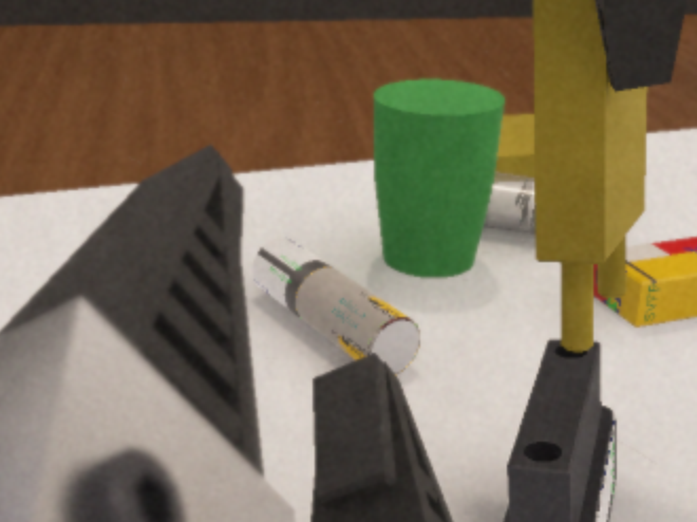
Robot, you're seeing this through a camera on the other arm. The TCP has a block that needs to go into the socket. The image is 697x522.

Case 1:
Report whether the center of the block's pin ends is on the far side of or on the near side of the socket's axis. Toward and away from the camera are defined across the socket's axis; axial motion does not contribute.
Near side
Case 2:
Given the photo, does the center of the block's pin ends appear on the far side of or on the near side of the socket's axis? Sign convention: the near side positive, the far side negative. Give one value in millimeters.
2.0
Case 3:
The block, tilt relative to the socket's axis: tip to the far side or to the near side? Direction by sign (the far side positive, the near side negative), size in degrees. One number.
-11
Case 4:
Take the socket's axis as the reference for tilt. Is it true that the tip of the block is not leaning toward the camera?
No
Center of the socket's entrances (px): (558, 397)
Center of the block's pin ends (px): (595, 319)
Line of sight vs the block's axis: 75°
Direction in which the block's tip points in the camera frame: [0.05, 0.98, 0.18]
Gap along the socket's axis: 14.5 mm
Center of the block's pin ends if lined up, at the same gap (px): (555, 314)
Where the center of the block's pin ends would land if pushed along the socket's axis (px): (596, 404)
